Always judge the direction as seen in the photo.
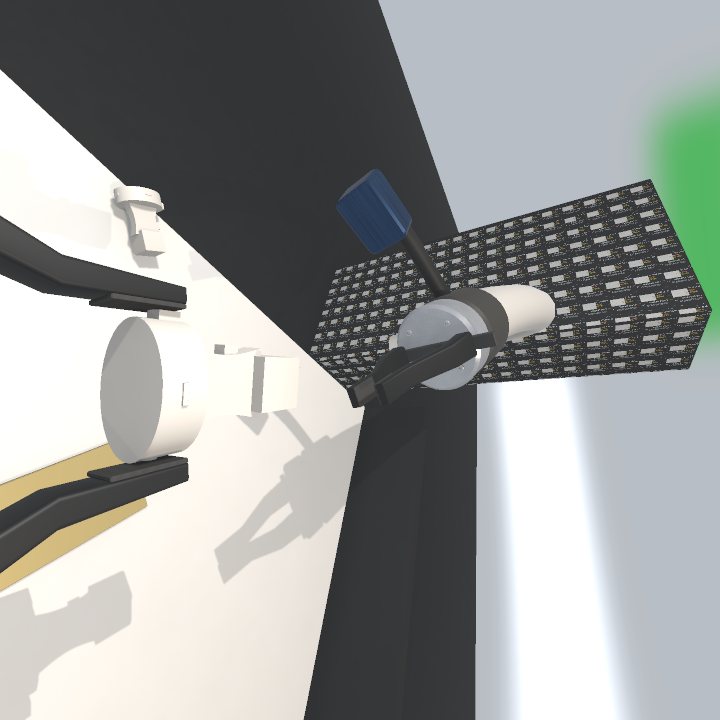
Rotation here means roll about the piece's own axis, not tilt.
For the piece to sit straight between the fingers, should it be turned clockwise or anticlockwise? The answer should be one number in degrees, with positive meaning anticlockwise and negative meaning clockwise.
7
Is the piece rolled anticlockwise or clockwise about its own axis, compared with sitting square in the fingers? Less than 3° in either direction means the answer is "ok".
clockwise
